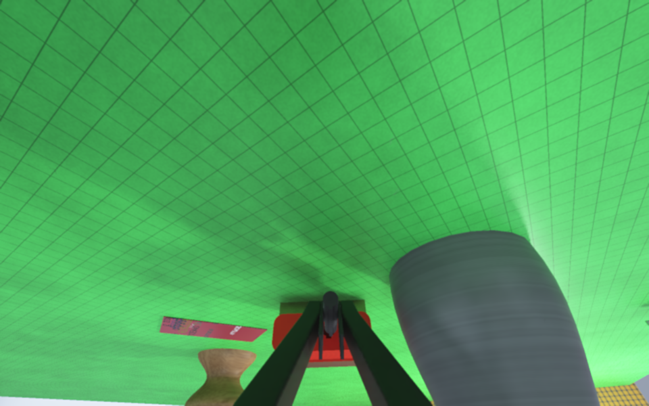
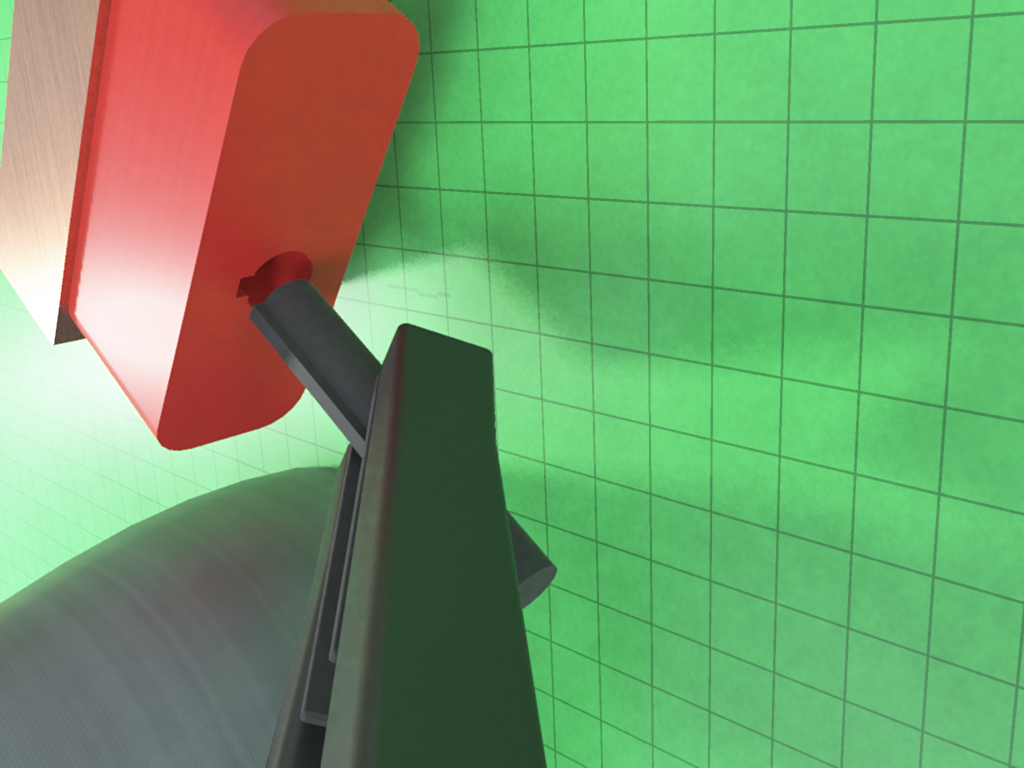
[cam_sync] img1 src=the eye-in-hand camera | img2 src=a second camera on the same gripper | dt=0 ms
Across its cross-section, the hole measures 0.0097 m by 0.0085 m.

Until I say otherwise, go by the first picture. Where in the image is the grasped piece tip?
(330, 327)

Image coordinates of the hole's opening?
(328, 328)

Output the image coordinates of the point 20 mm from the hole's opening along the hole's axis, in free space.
(327, 317)

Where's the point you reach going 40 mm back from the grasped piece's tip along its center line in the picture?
(330, 302)

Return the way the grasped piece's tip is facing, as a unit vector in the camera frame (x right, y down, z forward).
[0.02, 0.66, 0.75]

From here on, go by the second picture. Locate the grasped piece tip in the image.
(287, 304)

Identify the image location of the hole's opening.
(280, 281)

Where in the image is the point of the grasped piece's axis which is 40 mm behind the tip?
(499, 558)

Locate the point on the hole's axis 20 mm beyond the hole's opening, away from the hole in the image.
(377, 397)

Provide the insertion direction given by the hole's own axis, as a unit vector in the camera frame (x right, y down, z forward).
[-0.62, -0.67, 0.42]

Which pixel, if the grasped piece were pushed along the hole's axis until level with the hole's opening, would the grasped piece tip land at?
(276, 291)

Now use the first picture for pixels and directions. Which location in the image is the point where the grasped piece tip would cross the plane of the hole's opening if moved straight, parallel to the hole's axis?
(330, 328)

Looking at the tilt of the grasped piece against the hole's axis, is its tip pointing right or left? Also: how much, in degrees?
0°

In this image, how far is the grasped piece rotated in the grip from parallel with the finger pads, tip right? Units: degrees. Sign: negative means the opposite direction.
0

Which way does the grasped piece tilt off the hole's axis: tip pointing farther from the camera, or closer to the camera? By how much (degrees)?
0°

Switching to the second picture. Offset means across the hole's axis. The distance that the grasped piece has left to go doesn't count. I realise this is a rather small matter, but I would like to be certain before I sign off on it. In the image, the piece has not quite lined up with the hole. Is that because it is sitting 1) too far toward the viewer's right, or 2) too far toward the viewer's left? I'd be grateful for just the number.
2

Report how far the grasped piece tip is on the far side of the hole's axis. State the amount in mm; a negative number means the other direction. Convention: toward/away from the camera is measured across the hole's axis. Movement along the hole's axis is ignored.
1.2
